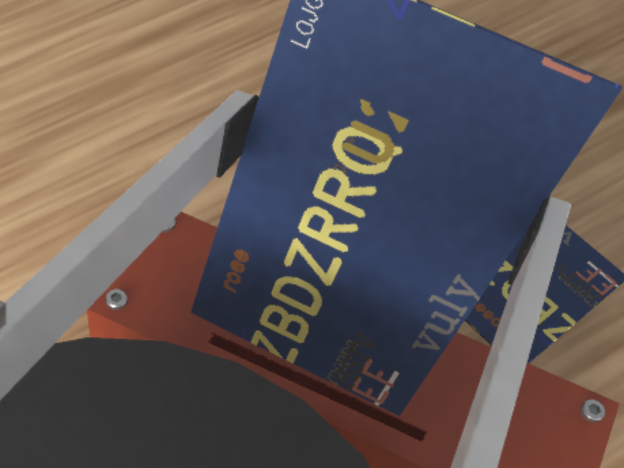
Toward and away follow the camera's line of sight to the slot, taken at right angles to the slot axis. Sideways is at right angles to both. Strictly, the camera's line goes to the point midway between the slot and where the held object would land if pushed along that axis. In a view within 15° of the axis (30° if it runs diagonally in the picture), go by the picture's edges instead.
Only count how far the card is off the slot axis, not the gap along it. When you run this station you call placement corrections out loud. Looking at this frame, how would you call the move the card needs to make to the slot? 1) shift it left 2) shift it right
2
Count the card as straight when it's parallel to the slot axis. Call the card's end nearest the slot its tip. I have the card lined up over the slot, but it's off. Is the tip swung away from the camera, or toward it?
Toward the camera.
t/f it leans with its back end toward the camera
false
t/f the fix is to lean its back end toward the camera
true
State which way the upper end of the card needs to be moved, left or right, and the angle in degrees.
Left, 4.3 degrees
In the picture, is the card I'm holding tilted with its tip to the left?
Yes
